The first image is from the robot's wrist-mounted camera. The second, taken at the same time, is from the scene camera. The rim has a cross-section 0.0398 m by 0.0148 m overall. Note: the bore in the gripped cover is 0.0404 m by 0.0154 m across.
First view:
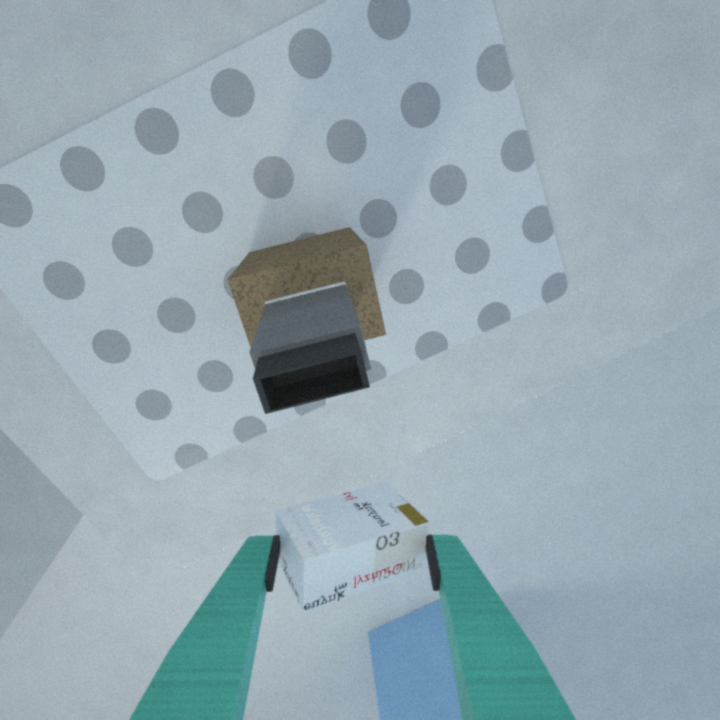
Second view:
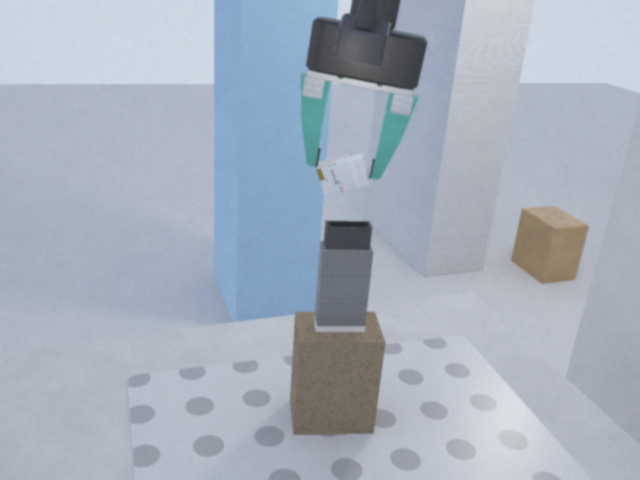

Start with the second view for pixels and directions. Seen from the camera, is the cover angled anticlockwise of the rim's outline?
No
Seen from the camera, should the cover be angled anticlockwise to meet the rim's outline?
Yes
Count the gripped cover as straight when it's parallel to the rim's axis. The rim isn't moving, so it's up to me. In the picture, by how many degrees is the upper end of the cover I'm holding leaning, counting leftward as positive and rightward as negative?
21°
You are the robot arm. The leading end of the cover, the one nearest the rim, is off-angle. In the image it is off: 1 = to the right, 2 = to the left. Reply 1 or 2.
1
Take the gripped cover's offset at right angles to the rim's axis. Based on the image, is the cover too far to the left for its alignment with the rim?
Yes
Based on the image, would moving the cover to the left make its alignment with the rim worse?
Yes
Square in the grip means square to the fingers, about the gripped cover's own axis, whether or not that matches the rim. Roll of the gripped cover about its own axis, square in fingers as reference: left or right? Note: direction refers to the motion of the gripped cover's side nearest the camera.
Left
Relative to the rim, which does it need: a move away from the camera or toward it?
toward
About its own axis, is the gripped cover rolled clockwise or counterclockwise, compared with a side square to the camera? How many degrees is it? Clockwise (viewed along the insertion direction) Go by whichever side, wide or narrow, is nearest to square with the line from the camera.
Clockwise, 15°
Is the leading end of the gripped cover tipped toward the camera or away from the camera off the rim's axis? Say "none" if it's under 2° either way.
Away
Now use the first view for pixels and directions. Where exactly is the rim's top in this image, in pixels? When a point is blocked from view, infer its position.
(312, 383)
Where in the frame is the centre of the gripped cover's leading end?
(333, 517)
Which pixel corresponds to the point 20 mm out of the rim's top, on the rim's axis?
(313, 408)
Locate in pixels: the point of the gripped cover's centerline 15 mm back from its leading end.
(352, 542)
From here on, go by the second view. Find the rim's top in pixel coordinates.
(348, 224)
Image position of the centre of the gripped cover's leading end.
(348, 186)
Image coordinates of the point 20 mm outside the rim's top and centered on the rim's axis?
(350, 202)
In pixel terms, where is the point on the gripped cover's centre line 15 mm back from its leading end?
(343, 172)
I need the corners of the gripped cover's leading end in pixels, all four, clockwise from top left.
(327, 187), (371, 177), (369, 186), (324, 195)
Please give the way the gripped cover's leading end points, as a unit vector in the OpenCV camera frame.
[0.30, 0.85, 0.42]
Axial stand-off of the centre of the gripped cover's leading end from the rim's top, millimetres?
18.1 mm
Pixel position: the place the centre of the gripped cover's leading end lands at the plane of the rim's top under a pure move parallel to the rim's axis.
(346, 204)
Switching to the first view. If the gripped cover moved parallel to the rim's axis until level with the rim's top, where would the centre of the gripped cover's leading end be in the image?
(331, 486)
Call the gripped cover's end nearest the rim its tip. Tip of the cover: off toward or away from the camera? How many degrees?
Away, 4°
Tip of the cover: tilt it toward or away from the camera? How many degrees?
Toward, 4°
